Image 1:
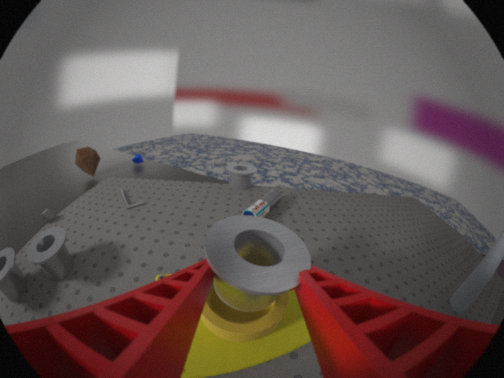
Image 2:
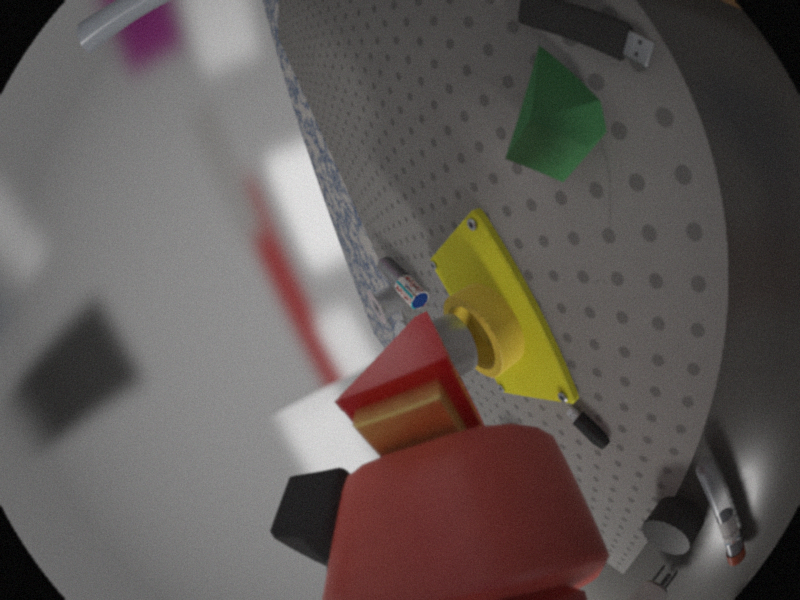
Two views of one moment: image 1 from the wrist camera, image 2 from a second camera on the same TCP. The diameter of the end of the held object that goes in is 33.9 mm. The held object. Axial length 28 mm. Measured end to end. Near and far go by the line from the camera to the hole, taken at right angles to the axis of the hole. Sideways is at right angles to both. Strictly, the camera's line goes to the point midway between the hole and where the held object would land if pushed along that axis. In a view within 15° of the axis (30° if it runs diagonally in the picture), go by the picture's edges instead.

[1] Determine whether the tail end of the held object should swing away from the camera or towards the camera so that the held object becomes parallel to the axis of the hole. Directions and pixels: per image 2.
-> away

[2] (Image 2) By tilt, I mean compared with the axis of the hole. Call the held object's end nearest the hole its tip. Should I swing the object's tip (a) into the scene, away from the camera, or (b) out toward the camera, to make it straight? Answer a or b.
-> b

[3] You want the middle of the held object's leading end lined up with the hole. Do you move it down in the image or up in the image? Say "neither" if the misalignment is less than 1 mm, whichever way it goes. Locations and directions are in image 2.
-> down

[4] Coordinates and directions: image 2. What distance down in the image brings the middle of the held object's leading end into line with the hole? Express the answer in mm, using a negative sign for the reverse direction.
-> 1.5

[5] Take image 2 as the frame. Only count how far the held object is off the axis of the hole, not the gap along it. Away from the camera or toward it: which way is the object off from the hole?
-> toward

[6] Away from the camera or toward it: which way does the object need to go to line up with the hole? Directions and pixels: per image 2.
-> away

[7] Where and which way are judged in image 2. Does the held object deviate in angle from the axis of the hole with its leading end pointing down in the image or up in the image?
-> down

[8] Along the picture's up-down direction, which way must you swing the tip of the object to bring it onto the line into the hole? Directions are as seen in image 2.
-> Upward
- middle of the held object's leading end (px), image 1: (246, 283)
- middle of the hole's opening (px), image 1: (242, 290)
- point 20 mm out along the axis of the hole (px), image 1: (244, 268)
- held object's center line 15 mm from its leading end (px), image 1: (253, 265)
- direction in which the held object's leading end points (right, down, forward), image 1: [-0.22, 0.89, 0.40]
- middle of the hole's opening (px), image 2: (470, 338)
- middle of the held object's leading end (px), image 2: (459, 342)
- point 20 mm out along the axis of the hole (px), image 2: (441, 357)
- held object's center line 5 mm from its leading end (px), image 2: (451, 345)
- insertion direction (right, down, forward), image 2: [0.85, -0.45, 0.26]
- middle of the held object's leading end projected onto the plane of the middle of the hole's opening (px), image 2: (469, 335)
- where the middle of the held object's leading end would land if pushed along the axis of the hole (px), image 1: (245, 290)
